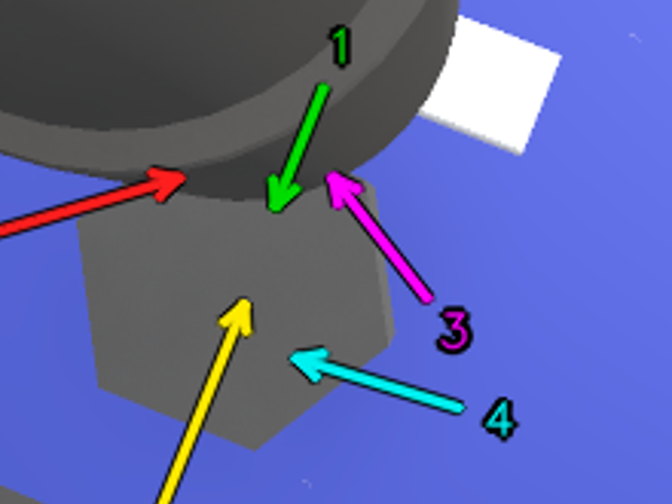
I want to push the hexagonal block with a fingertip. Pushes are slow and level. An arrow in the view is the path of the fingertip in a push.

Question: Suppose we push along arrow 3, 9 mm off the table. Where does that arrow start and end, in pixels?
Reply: From [427, 298] to [332, 177]

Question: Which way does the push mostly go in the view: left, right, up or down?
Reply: up

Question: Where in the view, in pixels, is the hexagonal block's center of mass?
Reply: [246, 280]

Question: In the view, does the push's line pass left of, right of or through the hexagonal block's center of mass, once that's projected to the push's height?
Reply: Right of it

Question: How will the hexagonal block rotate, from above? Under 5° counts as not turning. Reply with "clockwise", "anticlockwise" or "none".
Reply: anticlockwise
